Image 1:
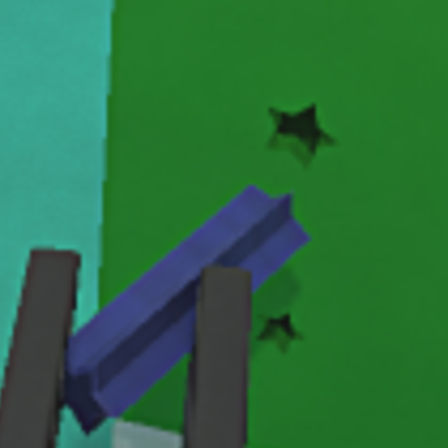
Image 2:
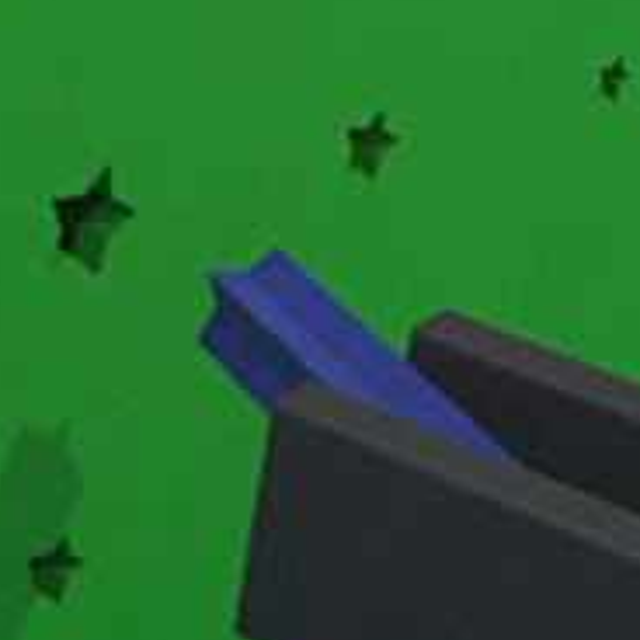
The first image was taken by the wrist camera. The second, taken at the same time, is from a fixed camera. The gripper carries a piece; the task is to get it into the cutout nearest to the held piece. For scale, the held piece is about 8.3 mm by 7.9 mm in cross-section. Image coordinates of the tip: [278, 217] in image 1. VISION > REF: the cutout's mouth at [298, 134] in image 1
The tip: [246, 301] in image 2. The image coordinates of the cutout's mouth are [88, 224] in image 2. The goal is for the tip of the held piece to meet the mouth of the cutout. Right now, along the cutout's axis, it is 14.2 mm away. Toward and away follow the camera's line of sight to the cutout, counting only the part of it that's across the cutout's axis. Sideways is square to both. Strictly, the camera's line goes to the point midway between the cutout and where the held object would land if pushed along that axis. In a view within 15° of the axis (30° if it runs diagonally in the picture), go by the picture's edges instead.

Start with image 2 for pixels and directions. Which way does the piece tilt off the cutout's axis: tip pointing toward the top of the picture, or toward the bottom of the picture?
up
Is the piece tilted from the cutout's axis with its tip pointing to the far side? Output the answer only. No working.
yes
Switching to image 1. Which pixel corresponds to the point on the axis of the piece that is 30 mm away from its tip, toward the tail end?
[93, 381]
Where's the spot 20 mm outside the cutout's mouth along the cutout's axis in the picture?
[254, 250]
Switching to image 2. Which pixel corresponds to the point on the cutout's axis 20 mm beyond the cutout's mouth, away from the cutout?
[299, 339]
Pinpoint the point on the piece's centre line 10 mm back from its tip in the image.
[315, 366]
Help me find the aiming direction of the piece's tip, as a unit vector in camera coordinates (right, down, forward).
[-0.25, -0.29, 0.92]
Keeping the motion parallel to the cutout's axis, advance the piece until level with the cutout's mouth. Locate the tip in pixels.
[99, 221]
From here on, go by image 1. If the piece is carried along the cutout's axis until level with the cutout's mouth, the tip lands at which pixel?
[307, 137]
